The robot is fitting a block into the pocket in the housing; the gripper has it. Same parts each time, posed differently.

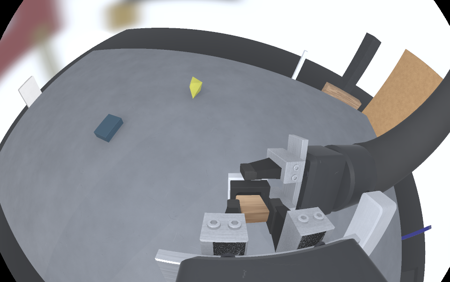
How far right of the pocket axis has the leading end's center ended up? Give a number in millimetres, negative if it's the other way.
-2
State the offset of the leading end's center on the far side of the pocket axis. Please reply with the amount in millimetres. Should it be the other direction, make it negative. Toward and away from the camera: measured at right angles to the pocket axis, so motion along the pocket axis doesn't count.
-1
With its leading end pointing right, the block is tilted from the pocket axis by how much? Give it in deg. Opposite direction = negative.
-7
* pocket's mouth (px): (250, 199)
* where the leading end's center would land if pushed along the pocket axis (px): (247, 198)

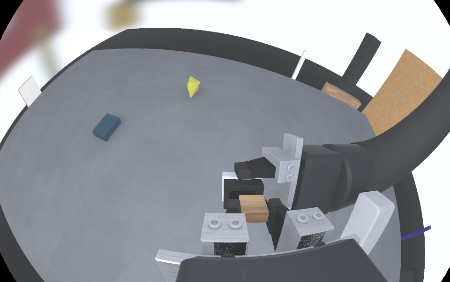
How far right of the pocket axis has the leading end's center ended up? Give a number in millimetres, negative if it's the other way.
5
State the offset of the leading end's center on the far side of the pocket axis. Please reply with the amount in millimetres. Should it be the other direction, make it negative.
2
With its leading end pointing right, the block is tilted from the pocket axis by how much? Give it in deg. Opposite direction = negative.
2
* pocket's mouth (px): (243, 198)
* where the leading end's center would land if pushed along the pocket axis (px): (250, 198)

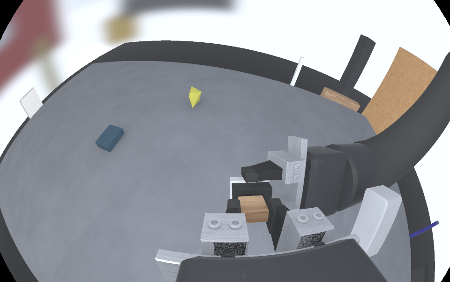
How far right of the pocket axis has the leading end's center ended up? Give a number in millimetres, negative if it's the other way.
-1
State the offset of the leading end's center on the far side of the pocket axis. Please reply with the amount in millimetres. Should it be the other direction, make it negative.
-1
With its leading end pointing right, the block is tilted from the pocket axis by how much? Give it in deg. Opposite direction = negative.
0
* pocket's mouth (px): (252, 201)
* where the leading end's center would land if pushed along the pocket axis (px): (250, 201)

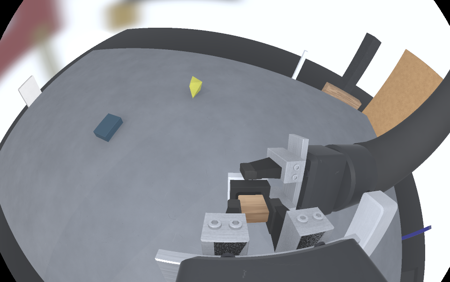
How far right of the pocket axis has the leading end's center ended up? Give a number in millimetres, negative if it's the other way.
0
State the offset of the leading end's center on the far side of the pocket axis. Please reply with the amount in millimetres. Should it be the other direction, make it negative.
0
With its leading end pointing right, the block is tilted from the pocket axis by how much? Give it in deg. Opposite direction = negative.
0
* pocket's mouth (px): (249, 199)
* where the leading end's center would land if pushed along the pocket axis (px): (249, 199)

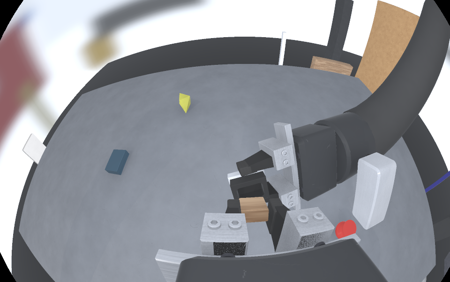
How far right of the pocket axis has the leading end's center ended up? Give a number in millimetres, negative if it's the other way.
-2
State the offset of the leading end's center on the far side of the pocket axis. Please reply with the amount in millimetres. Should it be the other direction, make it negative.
1
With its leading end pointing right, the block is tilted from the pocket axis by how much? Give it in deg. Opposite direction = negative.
0
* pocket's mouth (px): (250, 192)
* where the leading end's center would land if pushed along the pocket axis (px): (248, 193)

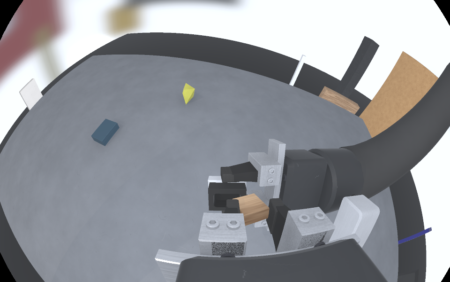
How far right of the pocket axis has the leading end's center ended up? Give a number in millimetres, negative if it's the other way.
12
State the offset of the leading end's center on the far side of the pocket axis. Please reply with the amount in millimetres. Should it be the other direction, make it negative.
-3
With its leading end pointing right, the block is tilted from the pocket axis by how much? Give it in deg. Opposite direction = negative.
-18
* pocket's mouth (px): (227, 200)
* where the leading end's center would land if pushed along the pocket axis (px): (242, 195)

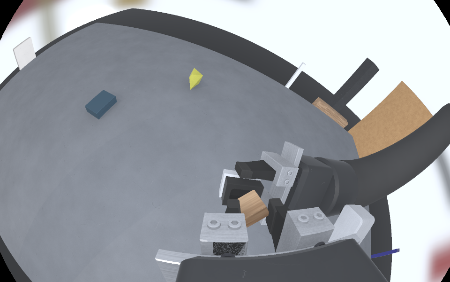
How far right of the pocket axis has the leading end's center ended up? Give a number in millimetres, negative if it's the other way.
1
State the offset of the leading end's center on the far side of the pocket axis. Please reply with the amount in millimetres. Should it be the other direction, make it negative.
-2
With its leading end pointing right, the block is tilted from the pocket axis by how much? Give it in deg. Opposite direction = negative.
-7
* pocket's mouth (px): (243, 196)
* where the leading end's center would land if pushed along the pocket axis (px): (243, 194)

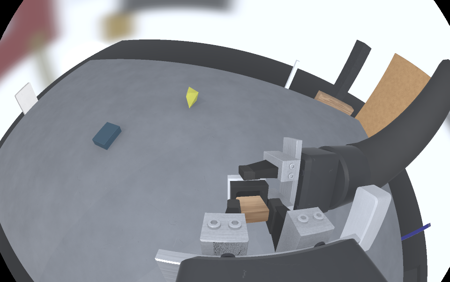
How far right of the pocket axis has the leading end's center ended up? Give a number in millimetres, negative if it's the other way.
-2
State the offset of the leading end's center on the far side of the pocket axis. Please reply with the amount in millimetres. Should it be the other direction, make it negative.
-2
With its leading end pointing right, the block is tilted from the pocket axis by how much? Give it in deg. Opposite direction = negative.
-3
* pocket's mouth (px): (249, 198)
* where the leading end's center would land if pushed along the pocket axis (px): (246, 197)
